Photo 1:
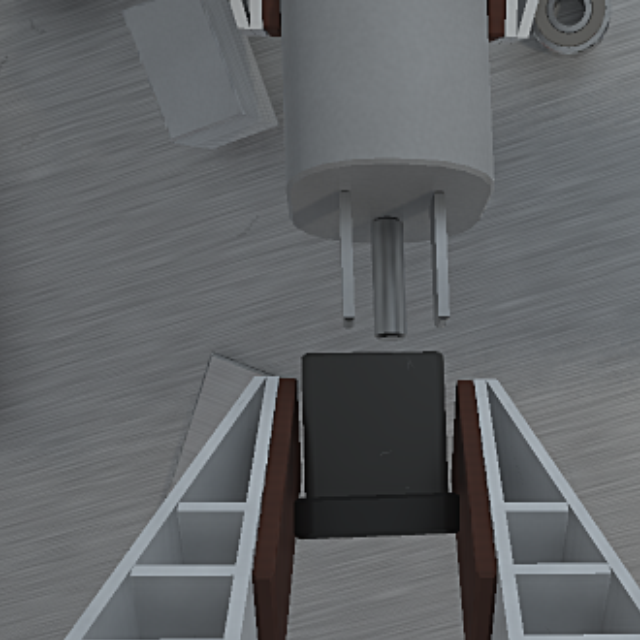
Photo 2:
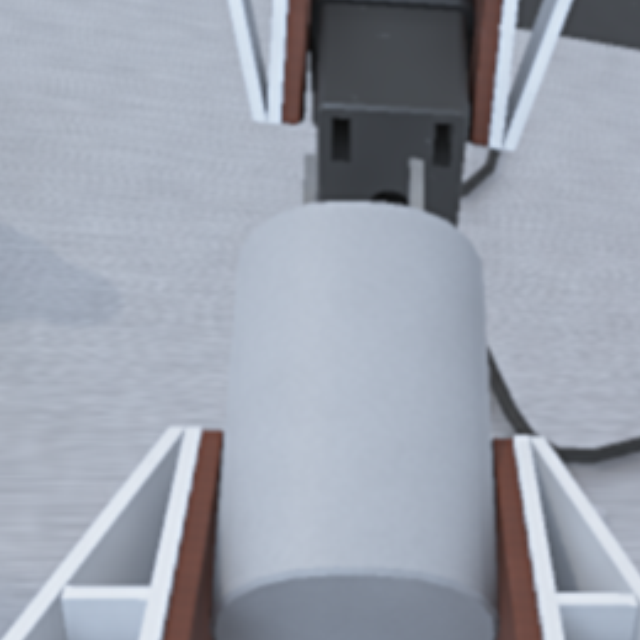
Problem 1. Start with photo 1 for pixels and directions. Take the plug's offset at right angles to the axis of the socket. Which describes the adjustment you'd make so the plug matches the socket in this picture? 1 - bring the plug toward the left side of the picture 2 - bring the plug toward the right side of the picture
1
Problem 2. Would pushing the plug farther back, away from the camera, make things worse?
Yes
